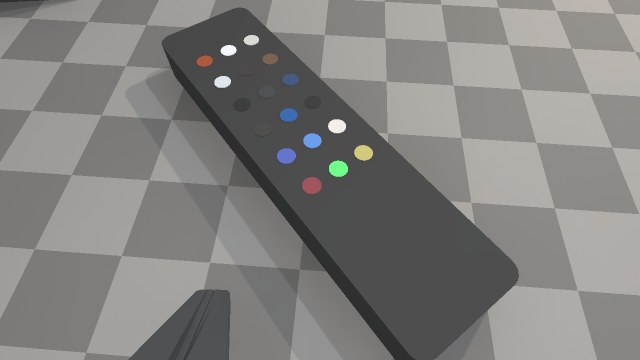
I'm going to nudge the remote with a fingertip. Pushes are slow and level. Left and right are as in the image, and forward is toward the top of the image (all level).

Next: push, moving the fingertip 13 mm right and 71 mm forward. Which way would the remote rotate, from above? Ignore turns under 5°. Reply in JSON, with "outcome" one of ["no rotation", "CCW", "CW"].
{"outcome": "CW"}

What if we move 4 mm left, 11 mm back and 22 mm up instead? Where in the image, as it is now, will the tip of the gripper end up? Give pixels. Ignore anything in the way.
[170, 316]

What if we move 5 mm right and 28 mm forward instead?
[239, 213]
